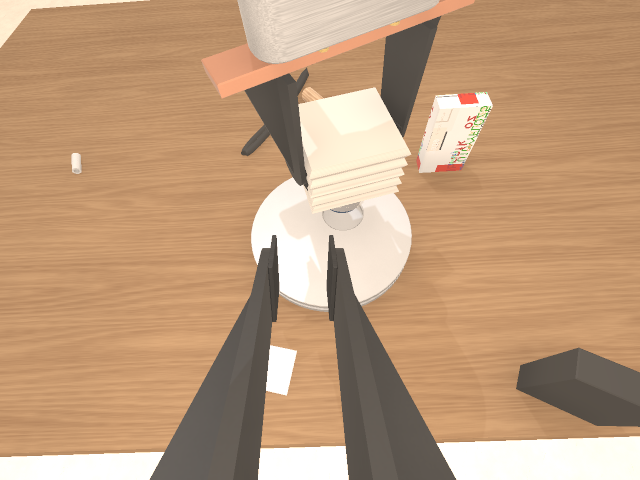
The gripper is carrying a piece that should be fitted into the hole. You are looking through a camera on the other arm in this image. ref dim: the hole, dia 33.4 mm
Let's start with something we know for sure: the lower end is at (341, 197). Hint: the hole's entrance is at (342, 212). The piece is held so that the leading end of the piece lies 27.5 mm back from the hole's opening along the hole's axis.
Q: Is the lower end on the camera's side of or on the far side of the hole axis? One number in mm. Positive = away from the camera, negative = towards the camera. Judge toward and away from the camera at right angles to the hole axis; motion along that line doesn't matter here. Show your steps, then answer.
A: Lower end at (341, 197), hole at (342, 212)
Gap along the axis ≈ 27.5 mm
Pushed straight in, it lands at (341, 217)
Its miss has a component of 4.9 px towards the camera
Scale that way ≈ 0.99 px/mm
Offset = 4.9 / 0.99 = 4.9 mm
So: -4.9

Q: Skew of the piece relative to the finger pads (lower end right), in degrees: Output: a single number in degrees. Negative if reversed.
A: 0
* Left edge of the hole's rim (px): (323, 212)
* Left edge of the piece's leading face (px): (323, 197)
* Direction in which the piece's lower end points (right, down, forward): [0.03, 0.45, 0.89]
